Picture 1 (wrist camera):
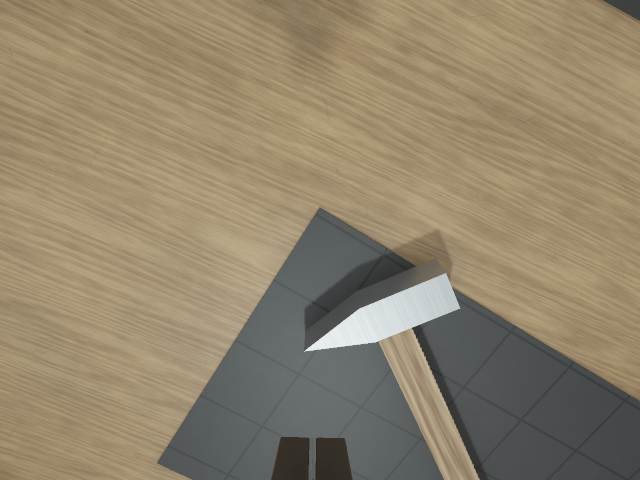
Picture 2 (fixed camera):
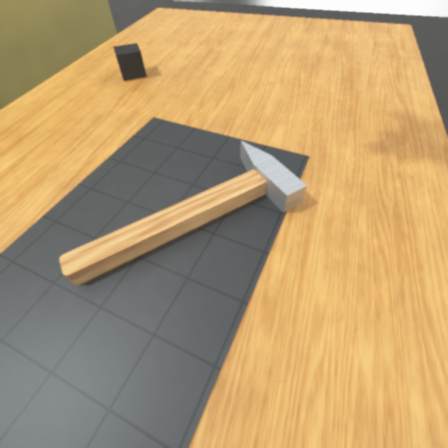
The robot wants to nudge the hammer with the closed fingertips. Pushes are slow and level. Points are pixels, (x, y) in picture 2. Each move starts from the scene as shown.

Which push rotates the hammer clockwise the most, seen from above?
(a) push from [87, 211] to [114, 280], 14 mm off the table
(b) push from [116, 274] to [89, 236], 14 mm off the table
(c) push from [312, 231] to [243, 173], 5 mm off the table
(b)

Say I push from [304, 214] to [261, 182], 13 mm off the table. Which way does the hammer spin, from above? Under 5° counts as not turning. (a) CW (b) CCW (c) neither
c

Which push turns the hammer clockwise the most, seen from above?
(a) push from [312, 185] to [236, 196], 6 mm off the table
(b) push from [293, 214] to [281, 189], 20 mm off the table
(a)
